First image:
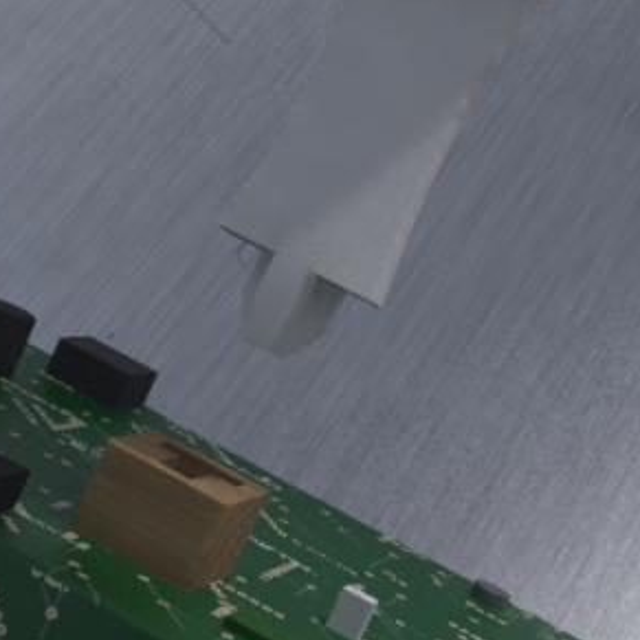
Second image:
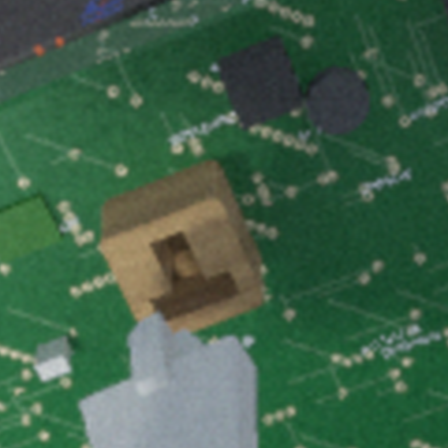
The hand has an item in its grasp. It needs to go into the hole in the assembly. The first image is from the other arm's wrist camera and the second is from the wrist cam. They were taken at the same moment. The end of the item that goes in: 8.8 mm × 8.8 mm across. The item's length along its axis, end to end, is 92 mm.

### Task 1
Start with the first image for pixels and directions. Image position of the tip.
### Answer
(259, 346)

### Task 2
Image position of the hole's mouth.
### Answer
(190, 466)

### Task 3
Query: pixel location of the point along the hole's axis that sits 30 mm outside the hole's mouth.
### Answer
(320, 183)

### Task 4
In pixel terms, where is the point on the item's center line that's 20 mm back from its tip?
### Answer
(356, 156)

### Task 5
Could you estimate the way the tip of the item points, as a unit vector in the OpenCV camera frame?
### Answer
[-0.46, 0.89, 0.07]

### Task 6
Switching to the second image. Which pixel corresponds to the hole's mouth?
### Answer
(183, 273)

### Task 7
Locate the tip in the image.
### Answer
(161, 331)

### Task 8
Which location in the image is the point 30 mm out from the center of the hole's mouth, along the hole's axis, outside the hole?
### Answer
(186, 428)

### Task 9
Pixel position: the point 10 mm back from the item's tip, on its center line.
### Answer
(169, 398)

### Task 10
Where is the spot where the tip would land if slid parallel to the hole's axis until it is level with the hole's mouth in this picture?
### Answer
(161, 265)

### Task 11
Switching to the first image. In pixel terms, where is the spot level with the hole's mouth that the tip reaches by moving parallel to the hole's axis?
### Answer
(199, 476)

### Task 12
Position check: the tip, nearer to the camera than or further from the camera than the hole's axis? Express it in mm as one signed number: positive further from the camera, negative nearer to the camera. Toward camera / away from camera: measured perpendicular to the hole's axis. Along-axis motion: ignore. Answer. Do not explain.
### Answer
-2.3

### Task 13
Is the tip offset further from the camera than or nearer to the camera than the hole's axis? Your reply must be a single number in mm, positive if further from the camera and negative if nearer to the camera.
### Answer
-2.3

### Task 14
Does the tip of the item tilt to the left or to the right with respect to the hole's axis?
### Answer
Left

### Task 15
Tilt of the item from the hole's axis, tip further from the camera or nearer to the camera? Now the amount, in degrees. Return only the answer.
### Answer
10° nearer

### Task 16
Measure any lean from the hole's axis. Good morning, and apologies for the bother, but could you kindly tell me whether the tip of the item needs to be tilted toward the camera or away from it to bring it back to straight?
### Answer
Away

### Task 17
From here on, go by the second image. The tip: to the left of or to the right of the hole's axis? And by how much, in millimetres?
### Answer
2.3 mm left

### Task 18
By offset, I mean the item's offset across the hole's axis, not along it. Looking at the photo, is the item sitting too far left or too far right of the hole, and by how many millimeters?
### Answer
Too far left, 2.3 mm
